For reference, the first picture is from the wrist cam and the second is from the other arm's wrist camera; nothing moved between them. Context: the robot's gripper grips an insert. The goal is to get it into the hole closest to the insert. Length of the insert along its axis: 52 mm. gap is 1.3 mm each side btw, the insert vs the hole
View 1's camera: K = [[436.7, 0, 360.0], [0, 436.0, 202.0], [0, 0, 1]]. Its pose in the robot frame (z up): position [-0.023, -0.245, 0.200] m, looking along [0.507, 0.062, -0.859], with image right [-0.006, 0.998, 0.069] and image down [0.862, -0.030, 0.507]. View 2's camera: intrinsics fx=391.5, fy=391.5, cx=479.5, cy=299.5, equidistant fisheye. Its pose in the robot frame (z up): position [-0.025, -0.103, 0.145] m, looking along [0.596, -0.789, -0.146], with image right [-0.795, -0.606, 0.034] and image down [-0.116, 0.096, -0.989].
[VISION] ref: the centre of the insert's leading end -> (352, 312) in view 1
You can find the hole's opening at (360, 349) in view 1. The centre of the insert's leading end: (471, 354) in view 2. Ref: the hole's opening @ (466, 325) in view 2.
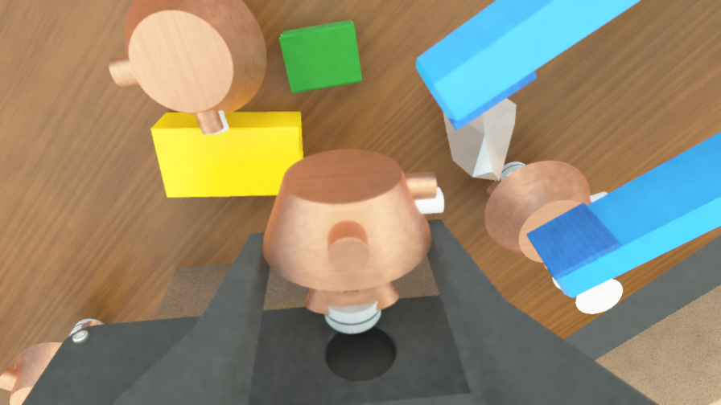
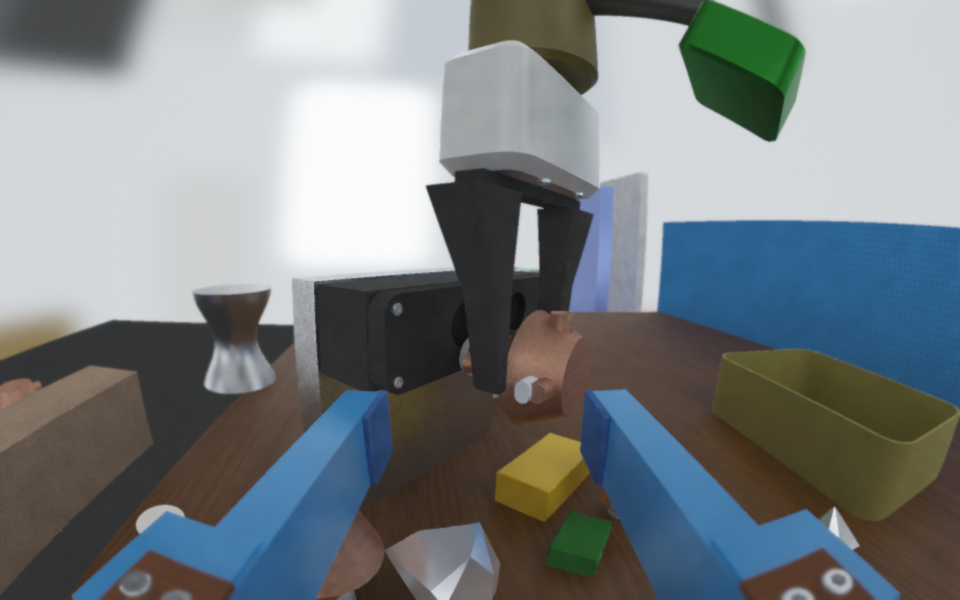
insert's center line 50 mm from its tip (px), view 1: (342, 179)
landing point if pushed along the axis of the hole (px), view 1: (353, 316)
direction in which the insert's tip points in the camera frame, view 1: [0.05, 0.86, 0.51]
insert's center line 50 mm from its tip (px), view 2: (572, 376)
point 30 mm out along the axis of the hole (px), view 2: (525, 335)
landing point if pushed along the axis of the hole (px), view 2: (467, 353)

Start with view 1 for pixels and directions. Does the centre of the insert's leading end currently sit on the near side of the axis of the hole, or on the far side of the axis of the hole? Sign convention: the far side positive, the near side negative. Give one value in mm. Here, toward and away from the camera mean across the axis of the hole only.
13.9

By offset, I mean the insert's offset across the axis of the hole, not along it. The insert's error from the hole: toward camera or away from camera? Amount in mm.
Away from camera, 13.9 mm.
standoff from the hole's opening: 1.9 mm

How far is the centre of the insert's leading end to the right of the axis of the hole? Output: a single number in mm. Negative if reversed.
-1.5

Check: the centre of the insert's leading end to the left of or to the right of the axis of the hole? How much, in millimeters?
left, 1.5 mm
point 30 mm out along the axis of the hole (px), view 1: (354, 273)
